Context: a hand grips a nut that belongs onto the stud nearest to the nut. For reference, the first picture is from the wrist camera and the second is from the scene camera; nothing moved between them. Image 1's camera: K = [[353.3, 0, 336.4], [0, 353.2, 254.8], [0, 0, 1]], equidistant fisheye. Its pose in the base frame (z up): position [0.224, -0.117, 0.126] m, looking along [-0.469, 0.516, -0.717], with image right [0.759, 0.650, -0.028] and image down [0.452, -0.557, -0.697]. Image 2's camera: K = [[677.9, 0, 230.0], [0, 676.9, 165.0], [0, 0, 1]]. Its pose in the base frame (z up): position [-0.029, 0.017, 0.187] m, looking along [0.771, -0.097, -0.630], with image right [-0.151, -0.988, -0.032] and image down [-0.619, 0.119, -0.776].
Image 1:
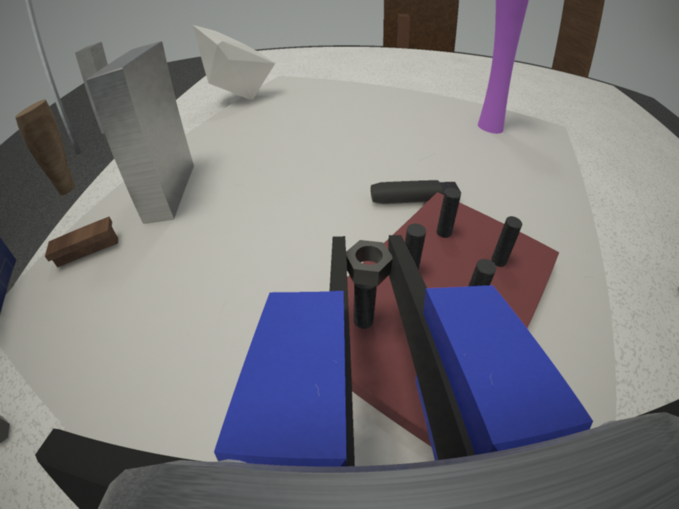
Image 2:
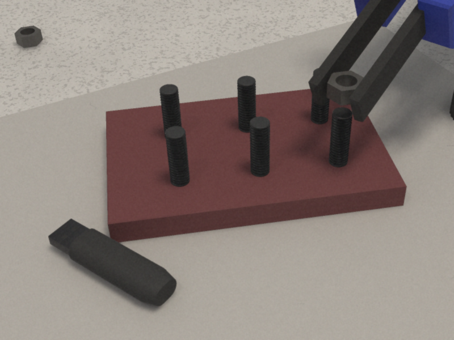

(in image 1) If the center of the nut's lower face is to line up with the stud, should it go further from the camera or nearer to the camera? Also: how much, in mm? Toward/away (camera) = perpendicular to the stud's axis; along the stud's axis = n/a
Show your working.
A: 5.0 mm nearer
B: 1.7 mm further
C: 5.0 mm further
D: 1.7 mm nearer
Image 1: lower end at (368, 270), stud at (365, 279)
Image 2: lower end at (345, 95), stud at (342, 112)
Let g be the gap along the axis, d the offset away from image 1's camera, and s the offset to the right in image 1
s ≈ 0.6 mm
In image 1 it looks 3.0 mm out along the axis: 0.65 g + 0.76 d = 3.0
In image 2 it looks 6.5 mm out along the axis: 0.83 g - 0.46 d + 0.33 s = 6.5
Solving: g = 6.6 mm, d = -1.7 mm
Answer: B

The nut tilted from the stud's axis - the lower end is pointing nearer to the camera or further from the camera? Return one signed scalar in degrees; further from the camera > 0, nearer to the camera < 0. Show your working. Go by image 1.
If it were straight, the nut would be seen about 42° from end-on
It's seen about 43° from end-on
Its upper end leans 43 - 42 = 1° further from the camera, so its lower end points nearer to the camera
Answer: -1

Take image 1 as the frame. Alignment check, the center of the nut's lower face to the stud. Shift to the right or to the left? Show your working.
Lower end at (368, 270), stud at (365, 279)
Gap along the axis ≈ 6.7 mm
Pushed straight on, it lands at (367, 283)
Its miss has a component of 1.9 px to the right
Scale that way ≈ 3.01 px/mm
Offset = 1.9 / 3.01 = 0.6 mm
Answer: Left
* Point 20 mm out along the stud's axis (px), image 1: (367, 235)
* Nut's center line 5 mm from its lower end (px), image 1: (368, 259)
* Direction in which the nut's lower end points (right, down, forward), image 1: [0.03, 0.71, 0.70]
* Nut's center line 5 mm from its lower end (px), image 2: (346, 84)
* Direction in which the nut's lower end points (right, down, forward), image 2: [0.05, 0.76, 0.64]
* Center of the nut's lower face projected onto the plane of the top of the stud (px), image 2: (344, 110)

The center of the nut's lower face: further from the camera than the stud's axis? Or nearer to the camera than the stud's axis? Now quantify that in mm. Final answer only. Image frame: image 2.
Further, 1.8 mm

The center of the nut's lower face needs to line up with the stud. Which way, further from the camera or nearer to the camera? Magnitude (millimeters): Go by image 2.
Nearer, 1.8 mm
